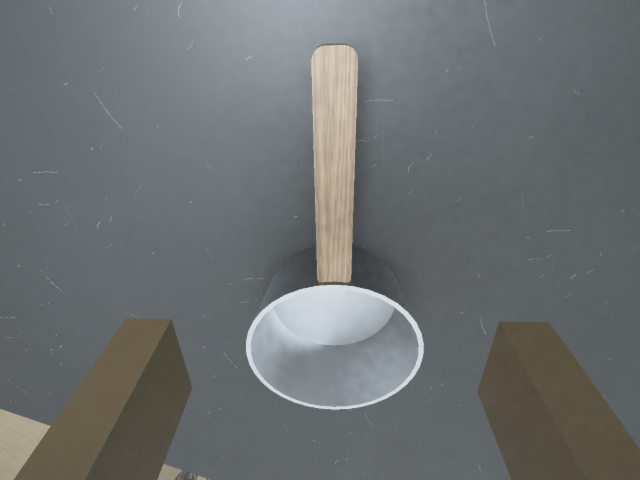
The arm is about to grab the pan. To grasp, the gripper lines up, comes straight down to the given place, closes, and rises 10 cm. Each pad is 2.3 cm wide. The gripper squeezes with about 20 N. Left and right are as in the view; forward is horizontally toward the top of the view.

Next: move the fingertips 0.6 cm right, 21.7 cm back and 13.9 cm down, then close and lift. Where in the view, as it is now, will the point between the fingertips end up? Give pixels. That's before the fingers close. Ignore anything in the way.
(335, 403)

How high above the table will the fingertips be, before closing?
5.2 cm

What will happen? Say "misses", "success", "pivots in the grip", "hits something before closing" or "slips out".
slips out
